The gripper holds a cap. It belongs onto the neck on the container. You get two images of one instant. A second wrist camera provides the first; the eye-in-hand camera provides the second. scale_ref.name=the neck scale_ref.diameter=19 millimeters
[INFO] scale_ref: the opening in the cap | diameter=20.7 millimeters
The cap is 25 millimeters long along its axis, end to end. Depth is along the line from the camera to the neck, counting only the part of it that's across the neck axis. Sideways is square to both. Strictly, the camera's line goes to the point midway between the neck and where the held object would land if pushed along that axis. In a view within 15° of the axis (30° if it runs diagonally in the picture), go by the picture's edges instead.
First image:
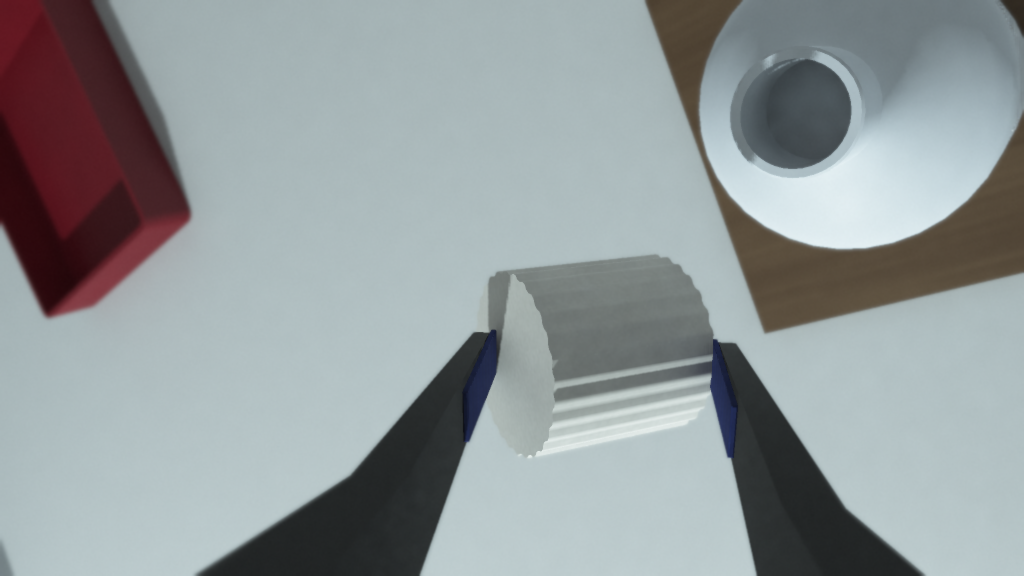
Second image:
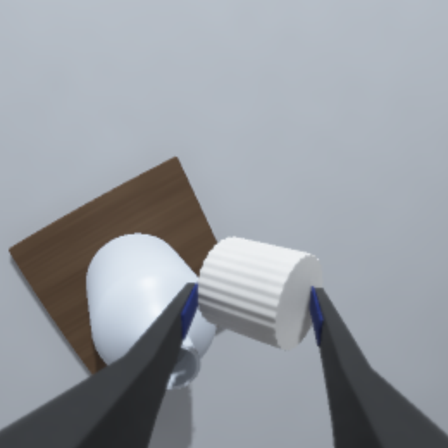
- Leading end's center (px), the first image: [660, 340]
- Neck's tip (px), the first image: [793, 114]
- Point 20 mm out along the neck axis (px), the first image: [751, 125]
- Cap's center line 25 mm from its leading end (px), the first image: [513, 363]
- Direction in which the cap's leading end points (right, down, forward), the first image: [0.91, -0.11, 0.40]
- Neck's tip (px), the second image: [174, 367]
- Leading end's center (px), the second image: [225, 281]
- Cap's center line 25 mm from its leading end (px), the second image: [300, 302]
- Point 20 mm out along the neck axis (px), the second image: [190, 400]
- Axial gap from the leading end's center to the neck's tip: 11 mm
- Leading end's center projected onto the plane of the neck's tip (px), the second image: [214, 269]
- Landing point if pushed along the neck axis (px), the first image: [686, 321]
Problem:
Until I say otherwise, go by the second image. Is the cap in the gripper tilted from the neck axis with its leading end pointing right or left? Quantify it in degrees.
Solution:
Left, 32.1 deg
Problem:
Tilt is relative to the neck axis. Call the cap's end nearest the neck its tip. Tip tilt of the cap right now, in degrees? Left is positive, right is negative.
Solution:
+32.1°
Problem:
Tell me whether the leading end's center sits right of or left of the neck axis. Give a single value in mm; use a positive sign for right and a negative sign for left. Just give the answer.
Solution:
+14
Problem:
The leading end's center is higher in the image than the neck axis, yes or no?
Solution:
Yes
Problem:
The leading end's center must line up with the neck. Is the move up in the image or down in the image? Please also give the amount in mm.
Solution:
Down, 34 mm
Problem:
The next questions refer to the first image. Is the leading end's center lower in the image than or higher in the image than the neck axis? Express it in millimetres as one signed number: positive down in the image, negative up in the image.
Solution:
+20
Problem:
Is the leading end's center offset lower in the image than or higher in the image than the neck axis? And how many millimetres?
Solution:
Lower, 20 mm
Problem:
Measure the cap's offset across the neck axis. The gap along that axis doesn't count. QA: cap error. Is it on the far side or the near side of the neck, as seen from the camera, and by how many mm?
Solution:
Far side, 31 mm
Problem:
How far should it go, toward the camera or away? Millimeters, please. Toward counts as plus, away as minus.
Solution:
+31 mm
